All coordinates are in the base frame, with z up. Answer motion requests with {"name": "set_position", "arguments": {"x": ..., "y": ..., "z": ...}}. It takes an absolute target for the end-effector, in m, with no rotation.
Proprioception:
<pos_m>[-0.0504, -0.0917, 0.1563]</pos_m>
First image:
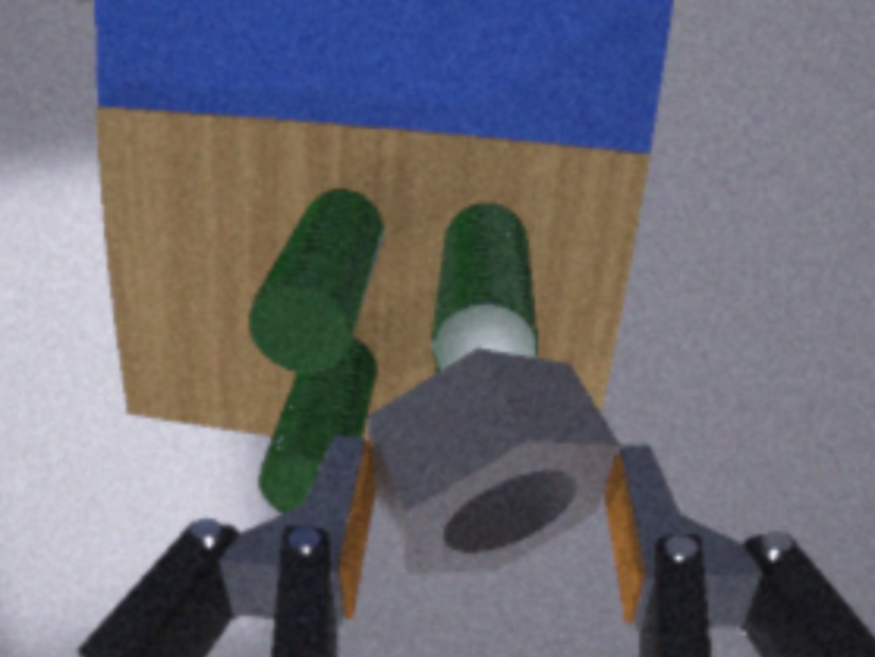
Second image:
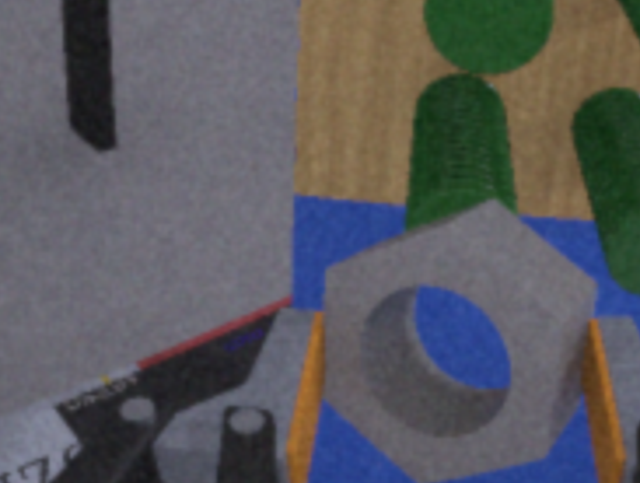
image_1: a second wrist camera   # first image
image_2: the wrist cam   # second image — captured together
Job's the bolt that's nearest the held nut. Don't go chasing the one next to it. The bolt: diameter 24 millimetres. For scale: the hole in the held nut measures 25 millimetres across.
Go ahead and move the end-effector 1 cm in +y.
{"name": "set_position", "arguments": {"x": -0.0504, "y": -0.0817, "z": 0.1563}}
